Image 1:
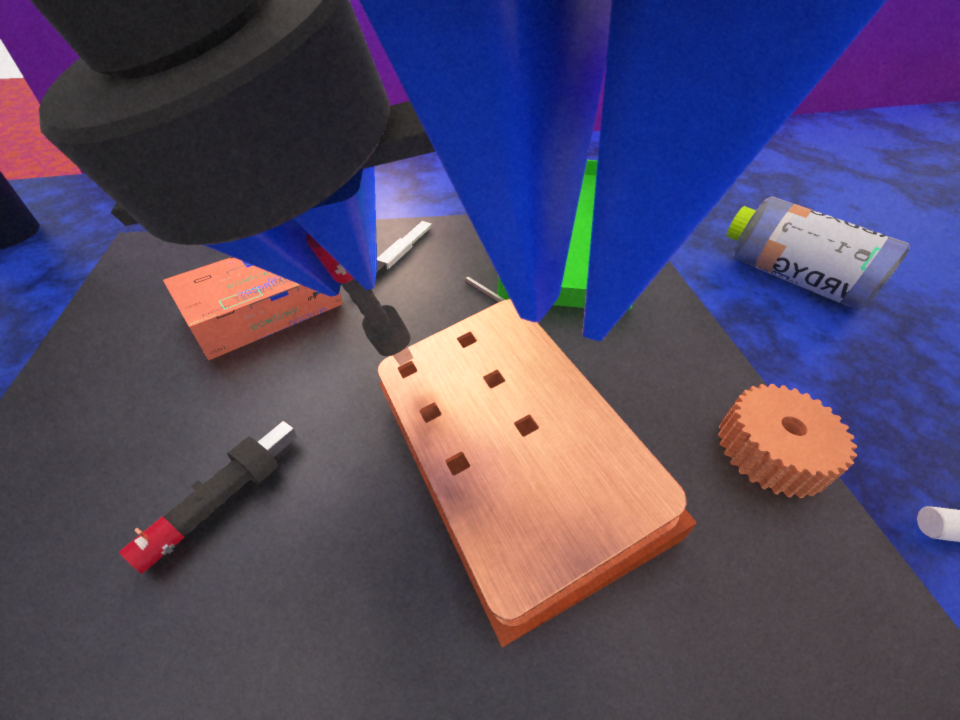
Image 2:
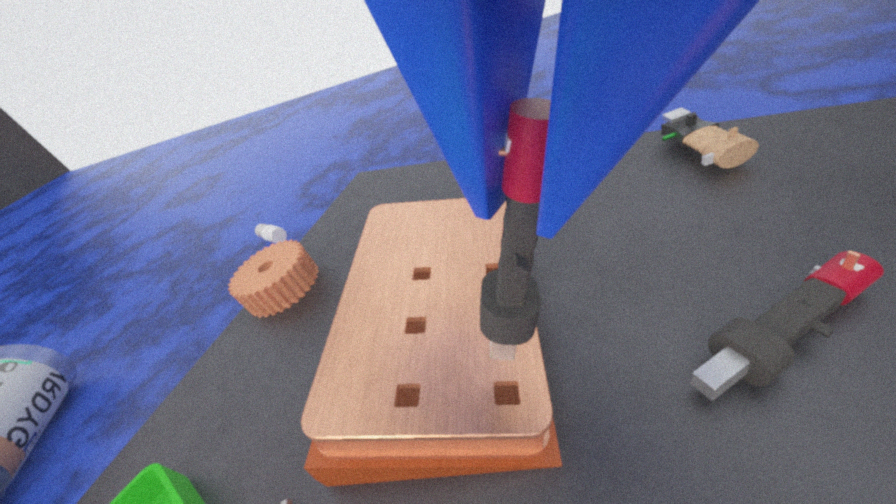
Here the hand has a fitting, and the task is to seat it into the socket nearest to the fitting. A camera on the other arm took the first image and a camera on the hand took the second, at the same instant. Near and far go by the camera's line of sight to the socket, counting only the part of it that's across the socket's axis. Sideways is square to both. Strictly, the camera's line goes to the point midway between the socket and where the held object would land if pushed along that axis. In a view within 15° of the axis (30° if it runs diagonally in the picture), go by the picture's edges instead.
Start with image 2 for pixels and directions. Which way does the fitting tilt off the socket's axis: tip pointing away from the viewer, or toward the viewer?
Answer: toward
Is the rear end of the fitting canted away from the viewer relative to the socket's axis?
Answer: yes
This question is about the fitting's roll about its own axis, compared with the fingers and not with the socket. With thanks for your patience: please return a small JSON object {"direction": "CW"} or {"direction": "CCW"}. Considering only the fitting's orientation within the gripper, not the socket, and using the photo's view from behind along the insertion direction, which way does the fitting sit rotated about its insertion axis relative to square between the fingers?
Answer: {"direction": "CCW"}
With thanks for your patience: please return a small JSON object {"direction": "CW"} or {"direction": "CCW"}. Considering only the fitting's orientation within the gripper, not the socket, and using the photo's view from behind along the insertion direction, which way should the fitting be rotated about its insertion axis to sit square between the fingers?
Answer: {"direction": "CW"}
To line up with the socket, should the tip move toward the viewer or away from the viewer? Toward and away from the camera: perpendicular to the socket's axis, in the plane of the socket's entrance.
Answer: toward
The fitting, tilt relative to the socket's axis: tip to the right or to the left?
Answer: left
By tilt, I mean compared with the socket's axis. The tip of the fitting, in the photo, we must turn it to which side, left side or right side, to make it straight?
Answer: right
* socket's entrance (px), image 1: [407, 369]
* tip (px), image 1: [404, 356]
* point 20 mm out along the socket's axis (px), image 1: [396, 345]
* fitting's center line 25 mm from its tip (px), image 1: [383, 326]
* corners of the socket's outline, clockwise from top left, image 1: [396, 367], [412, 360], [418, 371], [402, 379]
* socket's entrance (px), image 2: [506, 392]
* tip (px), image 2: [501, 350]
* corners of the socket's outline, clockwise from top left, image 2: [493, 381], [518, 380], [521, 404], [494, 405]
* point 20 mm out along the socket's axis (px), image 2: [506, 361]
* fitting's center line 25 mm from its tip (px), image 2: [509, 298]
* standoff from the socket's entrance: 16.7 mm
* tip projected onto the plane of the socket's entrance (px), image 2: [502, 376]
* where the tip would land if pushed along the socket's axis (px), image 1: [413, 376]
